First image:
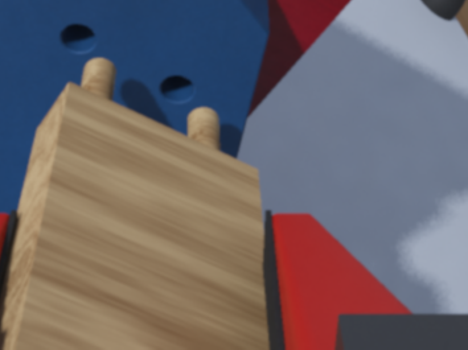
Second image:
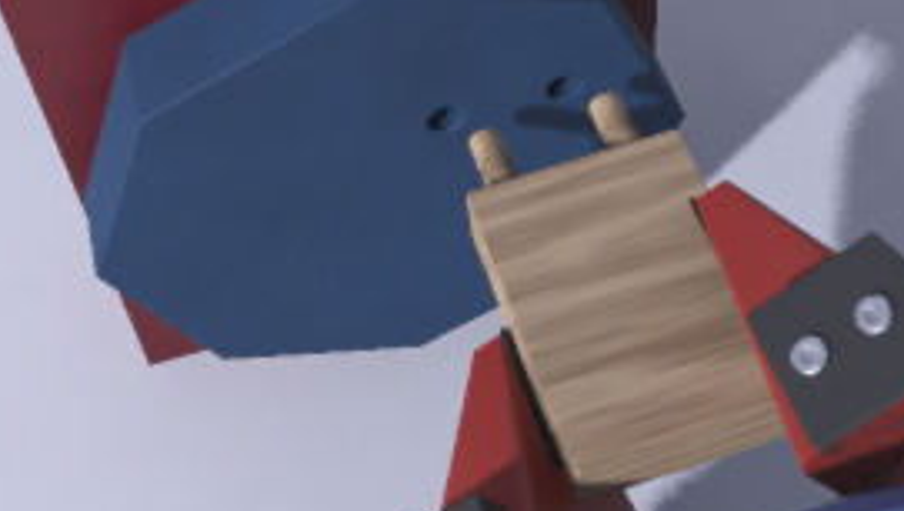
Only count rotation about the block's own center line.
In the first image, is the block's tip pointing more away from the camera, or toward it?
Away
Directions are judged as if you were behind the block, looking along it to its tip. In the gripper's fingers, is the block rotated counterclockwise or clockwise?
Clockwise
